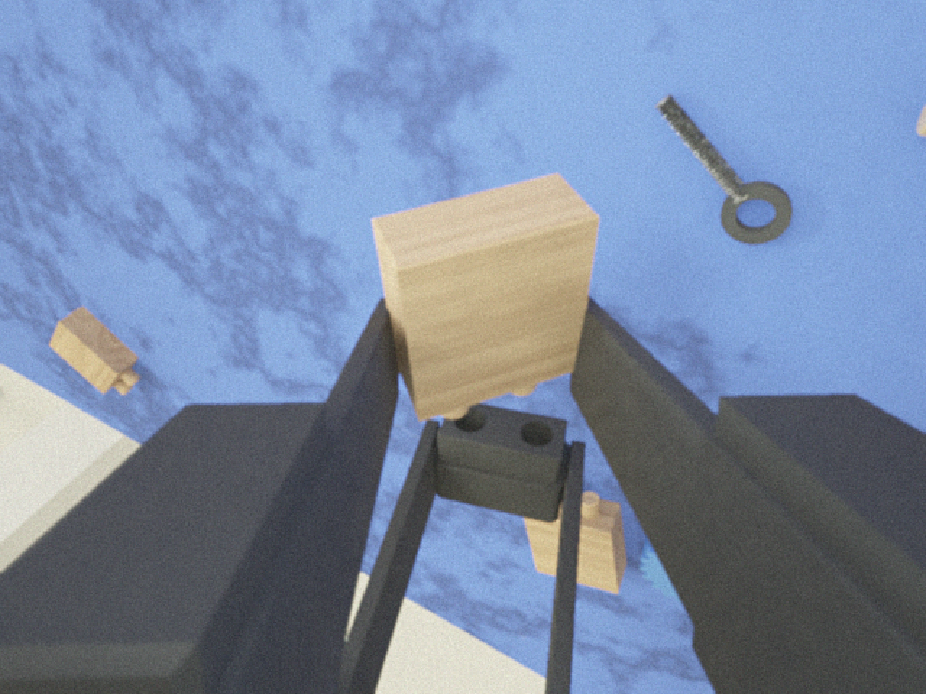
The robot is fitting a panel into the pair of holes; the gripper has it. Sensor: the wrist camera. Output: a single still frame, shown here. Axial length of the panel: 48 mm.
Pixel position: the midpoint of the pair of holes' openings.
(502, 426)
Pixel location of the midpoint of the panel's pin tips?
(487, 395)
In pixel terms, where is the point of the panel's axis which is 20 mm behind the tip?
(486, 334)
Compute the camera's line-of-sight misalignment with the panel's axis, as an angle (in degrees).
38
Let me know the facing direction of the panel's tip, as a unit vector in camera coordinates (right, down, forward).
[0.04, 0.69, 0.72]
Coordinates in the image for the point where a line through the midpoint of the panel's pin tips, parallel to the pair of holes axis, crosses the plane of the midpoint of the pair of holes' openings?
(486, 436)
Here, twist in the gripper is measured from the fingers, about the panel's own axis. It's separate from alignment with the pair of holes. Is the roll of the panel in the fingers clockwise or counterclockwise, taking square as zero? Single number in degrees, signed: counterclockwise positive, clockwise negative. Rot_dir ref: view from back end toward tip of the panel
19
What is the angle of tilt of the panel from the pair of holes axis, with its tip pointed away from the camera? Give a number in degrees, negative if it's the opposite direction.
6
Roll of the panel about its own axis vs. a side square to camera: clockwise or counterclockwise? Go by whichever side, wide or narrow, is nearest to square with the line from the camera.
Counterclockwise
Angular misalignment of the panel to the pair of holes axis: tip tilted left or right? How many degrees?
1° right
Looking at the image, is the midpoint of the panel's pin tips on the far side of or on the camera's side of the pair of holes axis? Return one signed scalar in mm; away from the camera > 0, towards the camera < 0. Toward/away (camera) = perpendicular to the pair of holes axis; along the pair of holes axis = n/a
-3.2
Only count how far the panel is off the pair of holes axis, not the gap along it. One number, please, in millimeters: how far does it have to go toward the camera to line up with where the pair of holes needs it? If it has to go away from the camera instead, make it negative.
-3.2 mm
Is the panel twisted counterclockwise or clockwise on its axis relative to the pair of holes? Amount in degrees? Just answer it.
36° counterclockwise
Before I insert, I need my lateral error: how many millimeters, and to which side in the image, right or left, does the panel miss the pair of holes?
3.9 mm, left
